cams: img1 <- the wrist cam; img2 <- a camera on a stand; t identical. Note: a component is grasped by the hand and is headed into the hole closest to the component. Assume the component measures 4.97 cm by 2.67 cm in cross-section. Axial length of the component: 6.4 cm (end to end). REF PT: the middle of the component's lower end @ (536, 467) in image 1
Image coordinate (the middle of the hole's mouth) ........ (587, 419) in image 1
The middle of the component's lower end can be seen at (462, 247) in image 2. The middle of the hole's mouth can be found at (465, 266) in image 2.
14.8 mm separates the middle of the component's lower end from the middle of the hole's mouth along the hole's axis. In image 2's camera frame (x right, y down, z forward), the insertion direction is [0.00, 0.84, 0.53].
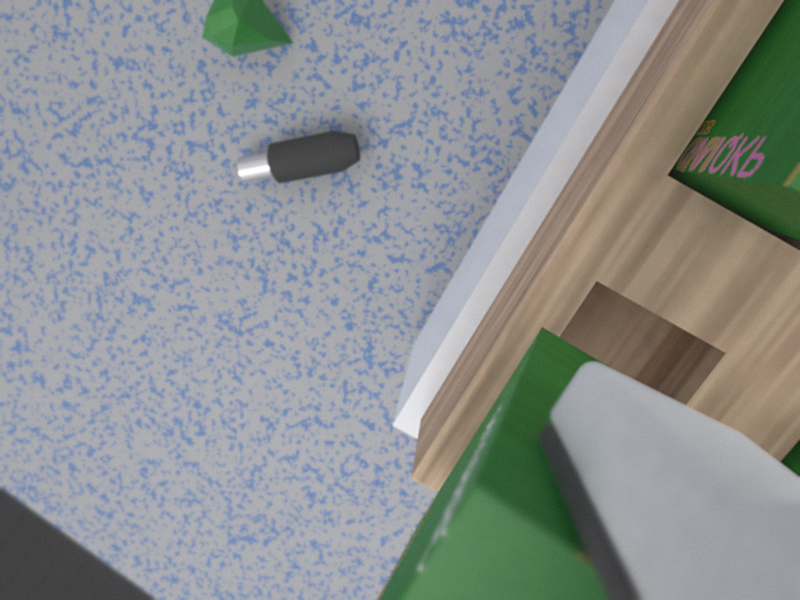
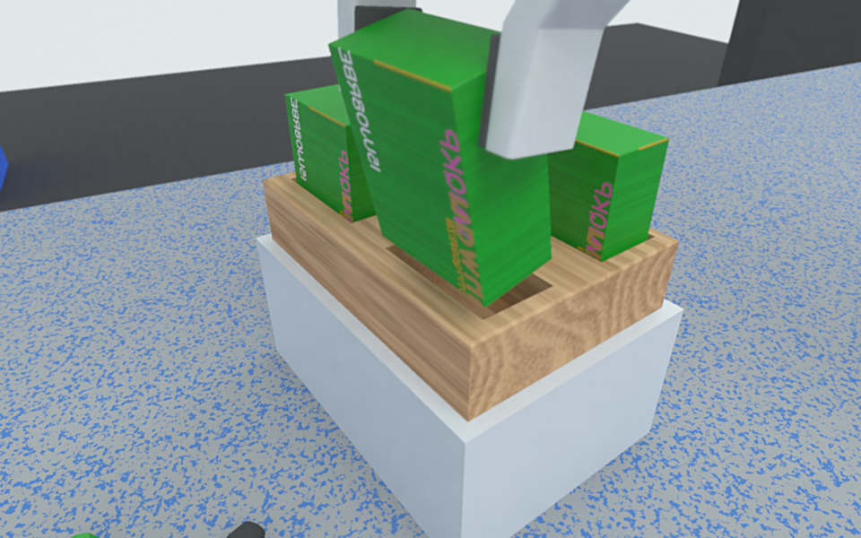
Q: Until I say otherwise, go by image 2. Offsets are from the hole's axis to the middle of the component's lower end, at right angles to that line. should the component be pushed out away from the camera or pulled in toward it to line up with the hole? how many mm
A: pushed out away from the camera, 13 mm
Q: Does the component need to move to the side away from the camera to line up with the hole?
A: Yes
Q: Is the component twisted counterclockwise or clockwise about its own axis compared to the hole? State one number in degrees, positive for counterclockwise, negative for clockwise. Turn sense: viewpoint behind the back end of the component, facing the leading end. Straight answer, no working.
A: 1.2
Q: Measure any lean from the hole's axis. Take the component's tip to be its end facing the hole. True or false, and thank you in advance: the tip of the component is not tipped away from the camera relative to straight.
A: False
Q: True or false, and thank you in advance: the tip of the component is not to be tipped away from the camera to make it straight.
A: True
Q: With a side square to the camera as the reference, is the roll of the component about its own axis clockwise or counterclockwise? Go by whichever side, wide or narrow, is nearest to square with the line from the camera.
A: Counterclockwise
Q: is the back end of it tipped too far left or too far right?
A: left
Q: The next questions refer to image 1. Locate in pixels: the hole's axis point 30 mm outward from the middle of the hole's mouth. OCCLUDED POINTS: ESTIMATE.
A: (623, 501)
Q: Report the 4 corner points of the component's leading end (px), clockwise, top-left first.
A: (542, 326), (674, 404), (530, 597), (420, 520)
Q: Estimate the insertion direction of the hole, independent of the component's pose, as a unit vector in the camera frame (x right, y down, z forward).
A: [0.11, -0.26, 0.96]
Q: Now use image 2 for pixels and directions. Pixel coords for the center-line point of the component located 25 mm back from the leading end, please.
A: (450, 179)
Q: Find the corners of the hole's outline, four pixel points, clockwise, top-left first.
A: (384, 248), (451, 224), (553, 285), (483, 320)
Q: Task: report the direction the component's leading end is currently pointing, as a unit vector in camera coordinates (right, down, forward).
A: [0.17, 0.74, 0.65]
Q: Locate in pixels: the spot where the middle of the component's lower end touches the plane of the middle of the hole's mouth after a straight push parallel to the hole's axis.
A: (460, 286)
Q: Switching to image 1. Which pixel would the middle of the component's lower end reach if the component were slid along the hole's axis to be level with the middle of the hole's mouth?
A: (528, 431)
